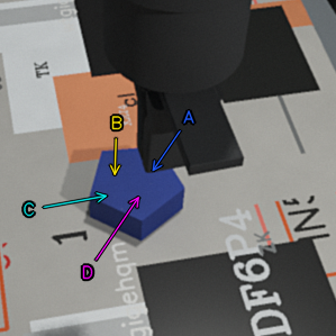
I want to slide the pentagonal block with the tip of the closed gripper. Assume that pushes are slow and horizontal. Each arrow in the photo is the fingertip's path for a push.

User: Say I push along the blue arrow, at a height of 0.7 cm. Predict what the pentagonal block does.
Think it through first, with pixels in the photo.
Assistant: The push goes from (180, 130) to (153, 170).
In the photo, it goes mostly down.
The center of mass is at (134, 190).
The push's line passes through the center of mass.
Pushing down, through the center of mass, slides it with almost no turn.
Answer: It slides along with almost no turn.
